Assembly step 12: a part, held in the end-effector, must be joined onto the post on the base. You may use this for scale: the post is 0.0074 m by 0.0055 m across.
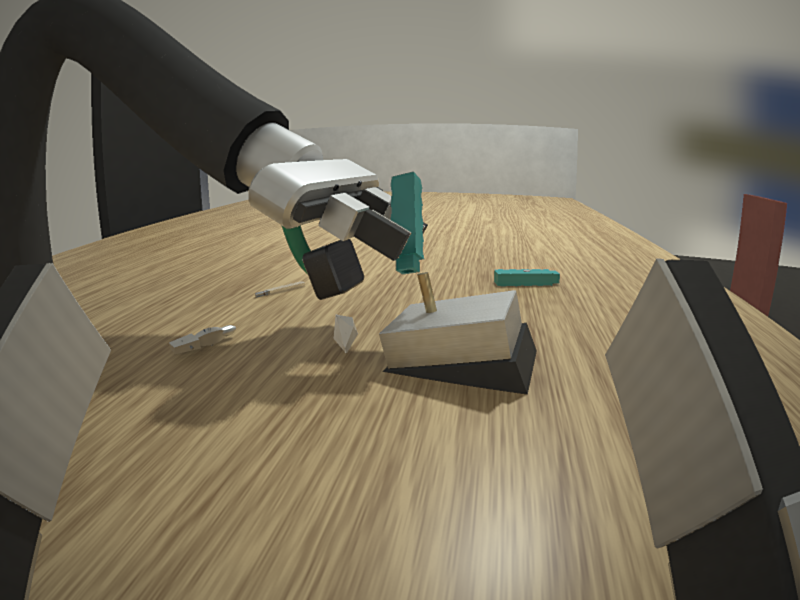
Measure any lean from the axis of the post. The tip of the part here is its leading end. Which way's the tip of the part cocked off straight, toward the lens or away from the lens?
Toward
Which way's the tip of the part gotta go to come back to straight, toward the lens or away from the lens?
Away
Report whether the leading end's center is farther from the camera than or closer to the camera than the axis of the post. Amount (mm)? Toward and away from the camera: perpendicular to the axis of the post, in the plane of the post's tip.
Hard to tell from this view: somewhere between 7.0 mm closer and 8.0 mm farther. A closer look or another angle would help.
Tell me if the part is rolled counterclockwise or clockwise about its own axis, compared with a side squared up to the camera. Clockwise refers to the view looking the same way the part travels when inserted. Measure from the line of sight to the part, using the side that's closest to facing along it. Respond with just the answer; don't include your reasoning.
clockwise
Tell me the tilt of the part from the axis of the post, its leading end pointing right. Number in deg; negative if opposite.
-12
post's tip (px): [422, 273]
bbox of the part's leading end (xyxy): [394, 267, 420, 274]
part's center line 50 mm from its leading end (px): [406, 200]
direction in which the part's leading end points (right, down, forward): [0.01, 0.97, -0.25]
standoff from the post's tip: 2.8 mm
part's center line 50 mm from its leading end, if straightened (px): [388, 194]
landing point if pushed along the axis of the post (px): [408, 275]
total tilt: 30°
